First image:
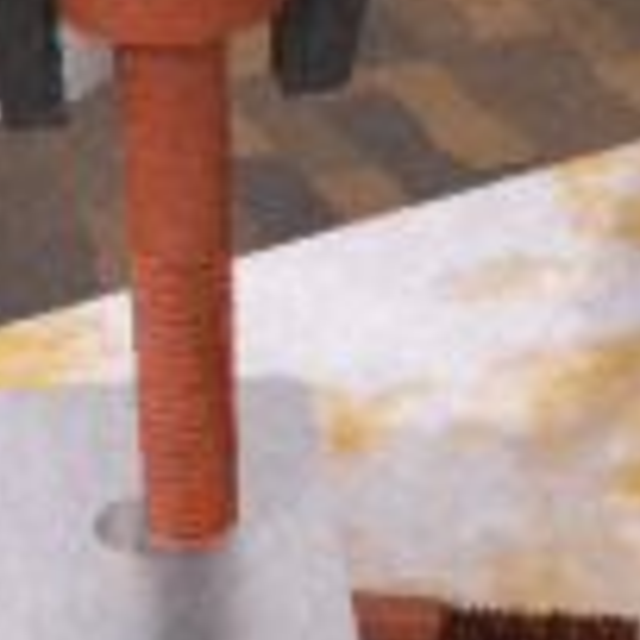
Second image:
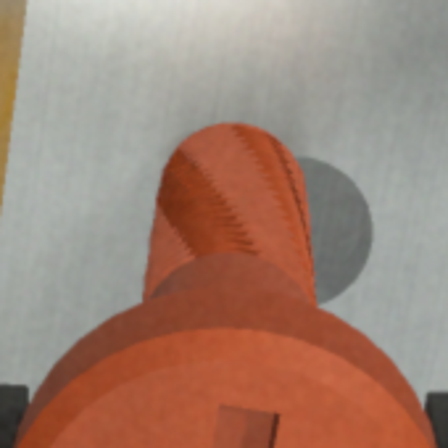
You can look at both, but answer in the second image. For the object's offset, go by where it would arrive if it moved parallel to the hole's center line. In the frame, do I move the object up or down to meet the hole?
down
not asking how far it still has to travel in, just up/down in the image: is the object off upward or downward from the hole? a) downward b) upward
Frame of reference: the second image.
b
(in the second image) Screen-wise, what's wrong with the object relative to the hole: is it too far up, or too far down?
It's too far up on the screen.
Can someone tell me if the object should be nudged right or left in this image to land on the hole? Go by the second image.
It should be nudged right.
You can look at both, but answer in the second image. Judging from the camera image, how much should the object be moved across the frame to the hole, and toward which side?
4.2 mm toward the right
